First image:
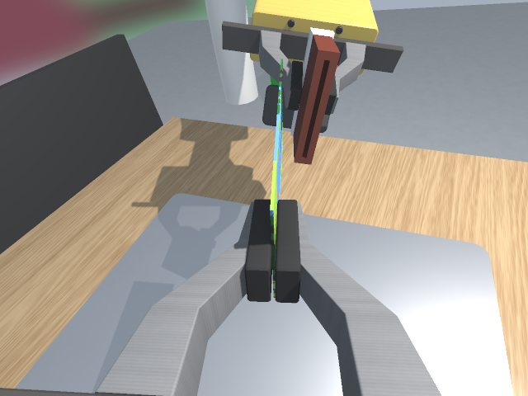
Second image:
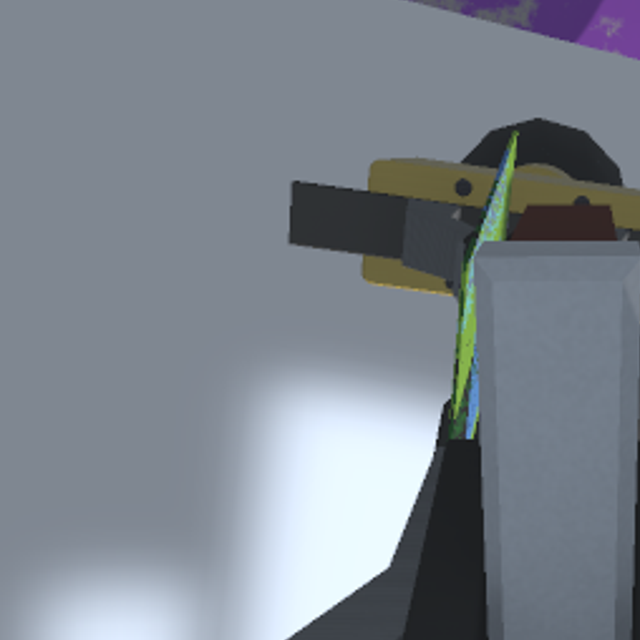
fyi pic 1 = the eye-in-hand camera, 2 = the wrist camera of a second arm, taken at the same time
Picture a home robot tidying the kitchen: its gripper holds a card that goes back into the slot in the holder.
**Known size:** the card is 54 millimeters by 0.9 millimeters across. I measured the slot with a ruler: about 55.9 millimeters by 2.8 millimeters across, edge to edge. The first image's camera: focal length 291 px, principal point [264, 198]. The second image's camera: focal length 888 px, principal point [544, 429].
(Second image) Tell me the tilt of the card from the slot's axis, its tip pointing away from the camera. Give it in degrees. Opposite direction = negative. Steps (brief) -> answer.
Tip at [451, 429]
30 mm back along its center line: [474, 346]
If it were straight, that would be at [474, 370]
The difference has a component of 23.7 px nearer to the camera
At about 5.19 px/mm, that's 23.7 / 5.19 = 4.6 mm
Its tail end leans asin(4.6 / 30) = 9° that way, so its tip points further from the camera
Answer: 9

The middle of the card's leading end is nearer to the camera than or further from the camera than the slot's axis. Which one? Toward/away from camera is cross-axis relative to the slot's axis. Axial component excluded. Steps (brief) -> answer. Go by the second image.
Tip at [451, 429], slot at [568, 435]
Gap along the axis ≈ 9.2 mm
Pushed straight in, it lands at [442, 453]
Its miss has a component of 45.1 px further from the camera
Scale that way ≈ 6.46 px/mm
Offset = 45.1 / 6.46 = 7.0 mm
Answer: Further

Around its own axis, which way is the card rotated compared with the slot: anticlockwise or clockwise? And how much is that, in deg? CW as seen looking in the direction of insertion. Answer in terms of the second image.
8 deg anticlockwise
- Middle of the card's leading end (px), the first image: [281, 112]
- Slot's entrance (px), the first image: [314, 114]
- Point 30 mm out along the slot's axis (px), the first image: [318, 142]
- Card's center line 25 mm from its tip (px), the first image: [280, 143]
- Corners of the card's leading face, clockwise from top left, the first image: [281, 61], [283, 61], [282, 151], [280, 151]
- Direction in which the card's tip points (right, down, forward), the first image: [0.07, -0.75, 0.66]
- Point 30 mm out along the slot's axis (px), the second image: [572, 371]
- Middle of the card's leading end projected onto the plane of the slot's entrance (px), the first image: [282, 105]
